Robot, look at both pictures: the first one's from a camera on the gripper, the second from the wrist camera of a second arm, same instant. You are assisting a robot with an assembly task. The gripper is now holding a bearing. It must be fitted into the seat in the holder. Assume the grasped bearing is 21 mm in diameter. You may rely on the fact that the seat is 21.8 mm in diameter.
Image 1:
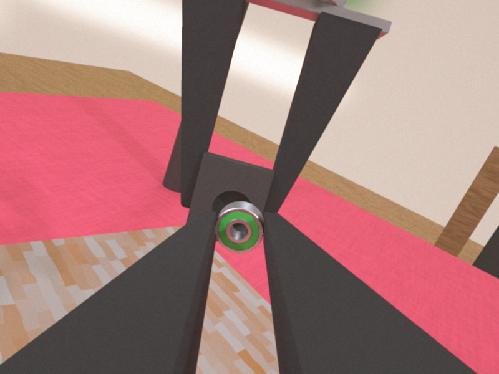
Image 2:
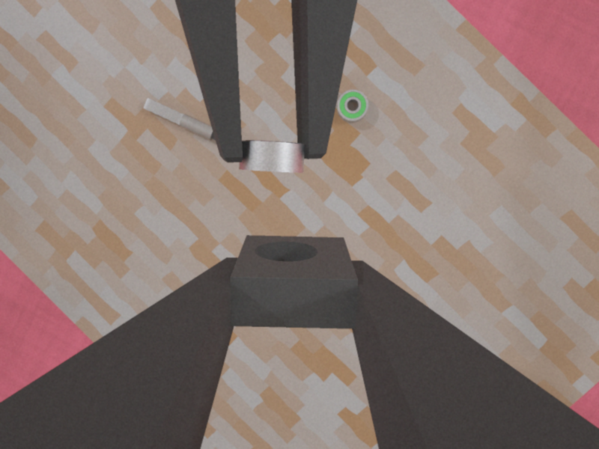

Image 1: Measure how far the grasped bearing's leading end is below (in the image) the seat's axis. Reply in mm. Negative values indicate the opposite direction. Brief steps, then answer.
Leading end at [240, 223], seat at [231, 211]
Gap along the axis ≈ 27.9 mm
Pushed straight in, it lands at [242, 210]
Its miss has a component of 1.2 px up in the image
Scale that way ≈ 1.88 px/mm
Offset = 1.2 / 1.88 = 0.6 mm
=> -0.6
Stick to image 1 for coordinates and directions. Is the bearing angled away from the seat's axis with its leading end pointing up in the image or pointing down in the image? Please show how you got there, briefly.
Leading end at [240, 223]
10 mm back along its center line: [238, 232]
If it were straight, that would be at [240, 229]
The difference has a component of 3.0 px down in the image
At about 2.3 px/mm, that's 3.0 / 2.3 = 1.3 mm
Its rear end leans asin(1.3 / 10) = 7° that way, so its leading end points up in the image
=> Up
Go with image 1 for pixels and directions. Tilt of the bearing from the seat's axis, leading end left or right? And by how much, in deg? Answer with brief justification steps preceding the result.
Leading end at [240, 223]
10 mm back along its center line: [238, 232]
If it were straight, that would be at [240, 229]
The difference has a component of 1.5 px left
At about 2.37 px/mm, that's 1.5 / 2.37 = 0.6 mm
Its rear end leans asin(0.6 / 10) = 3° that way, so its leading end points right
=> 3° right
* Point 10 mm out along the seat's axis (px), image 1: [230, 215]
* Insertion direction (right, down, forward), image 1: [0.01, -0.15, 0.99]
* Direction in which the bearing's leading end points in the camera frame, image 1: [0.08, -0.28, 0.96]
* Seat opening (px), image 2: [286, 250]
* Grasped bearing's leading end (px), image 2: [271, 171]
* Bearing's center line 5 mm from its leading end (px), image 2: [272, 155]
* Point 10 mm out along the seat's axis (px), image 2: [286, 222]
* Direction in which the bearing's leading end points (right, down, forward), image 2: [-0.05, 0.99, 0.12]
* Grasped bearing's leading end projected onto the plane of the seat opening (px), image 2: [270, 252]
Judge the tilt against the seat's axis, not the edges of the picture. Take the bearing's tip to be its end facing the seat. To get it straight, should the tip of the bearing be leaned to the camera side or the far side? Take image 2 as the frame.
Lean it 8° to the far side.
